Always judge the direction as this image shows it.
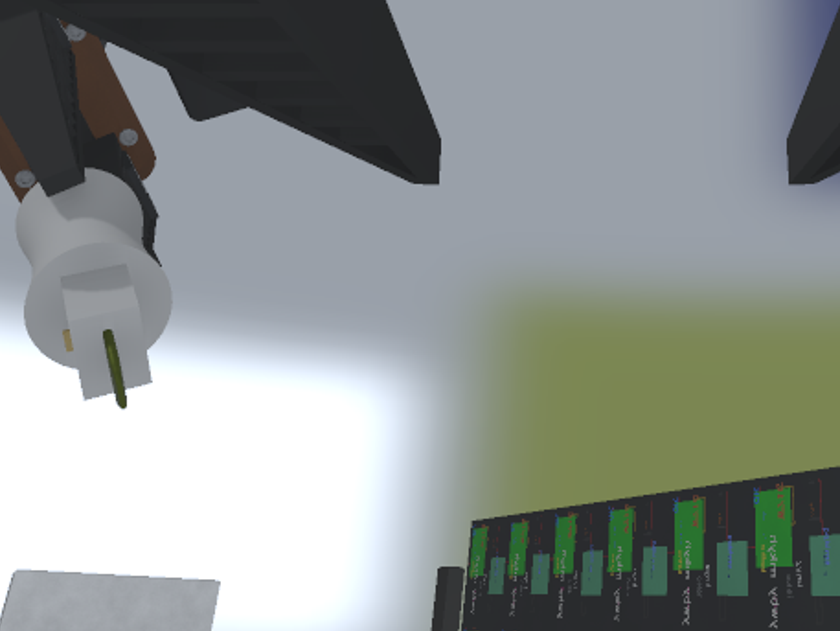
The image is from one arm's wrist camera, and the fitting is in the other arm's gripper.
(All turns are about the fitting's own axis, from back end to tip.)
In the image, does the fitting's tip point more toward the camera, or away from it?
toward

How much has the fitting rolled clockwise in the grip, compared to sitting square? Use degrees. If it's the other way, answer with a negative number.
15
